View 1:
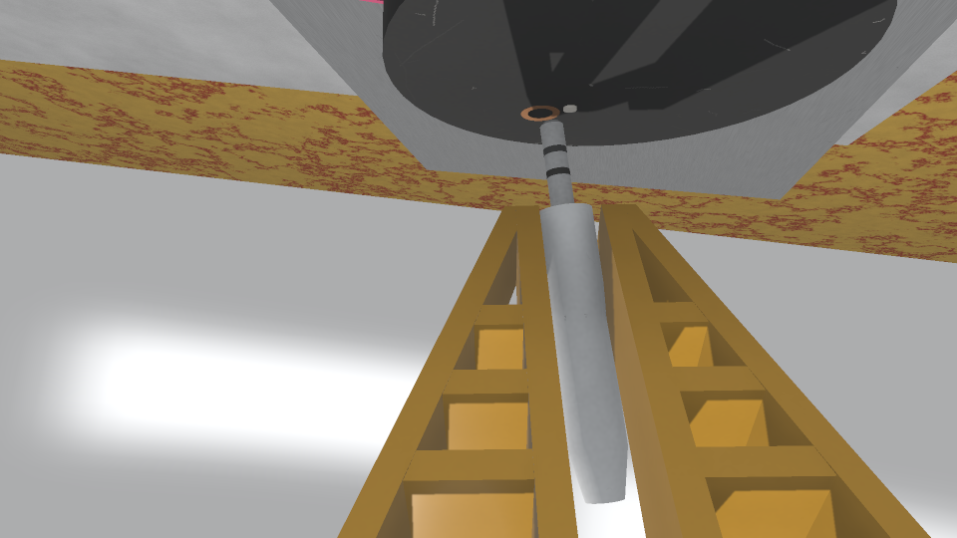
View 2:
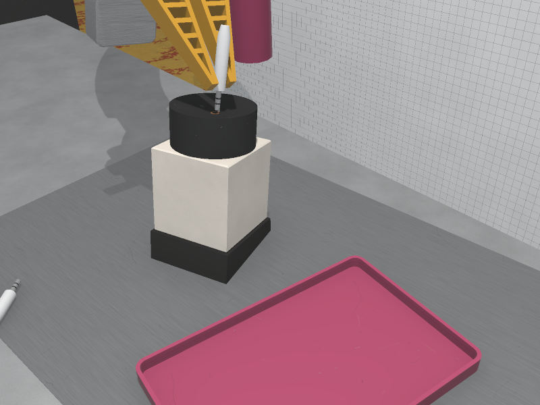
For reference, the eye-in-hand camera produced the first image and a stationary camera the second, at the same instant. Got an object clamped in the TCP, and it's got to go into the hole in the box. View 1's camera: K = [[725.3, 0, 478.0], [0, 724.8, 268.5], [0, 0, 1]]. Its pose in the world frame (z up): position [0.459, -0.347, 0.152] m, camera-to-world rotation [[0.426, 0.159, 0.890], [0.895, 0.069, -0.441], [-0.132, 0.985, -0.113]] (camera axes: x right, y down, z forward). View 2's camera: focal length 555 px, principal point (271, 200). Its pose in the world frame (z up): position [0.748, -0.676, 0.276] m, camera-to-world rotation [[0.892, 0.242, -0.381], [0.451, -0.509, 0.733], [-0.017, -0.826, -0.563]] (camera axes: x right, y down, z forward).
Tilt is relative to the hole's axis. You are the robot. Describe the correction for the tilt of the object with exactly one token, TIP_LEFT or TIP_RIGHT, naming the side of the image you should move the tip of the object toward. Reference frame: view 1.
TIP_RIGHT
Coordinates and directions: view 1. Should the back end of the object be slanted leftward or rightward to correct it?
It should be slanted leftward.
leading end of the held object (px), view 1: (551, 122)
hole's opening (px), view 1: (540, 113)
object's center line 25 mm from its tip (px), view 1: (574, 284)
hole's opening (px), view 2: (215, 112)
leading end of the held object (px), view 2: (217, 110)
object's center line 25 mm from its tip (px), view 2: (220, 73)
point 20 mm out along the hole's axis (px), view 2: (215, 83)
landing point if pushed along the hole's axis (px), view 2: (216, 112)
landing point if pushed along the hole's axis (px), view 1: (550, 113)
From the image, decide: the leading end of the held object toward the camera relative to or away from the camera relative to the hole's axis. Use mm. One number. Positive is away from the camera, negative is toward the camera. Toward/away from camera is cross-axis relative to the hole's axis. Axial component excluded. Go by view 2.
+0.9
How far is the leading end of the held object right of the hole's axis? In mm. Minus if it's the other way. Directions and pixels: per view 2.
+1.3
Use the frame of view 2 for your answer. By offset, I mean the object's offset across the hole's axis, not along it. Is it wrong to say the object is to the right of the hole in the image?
No
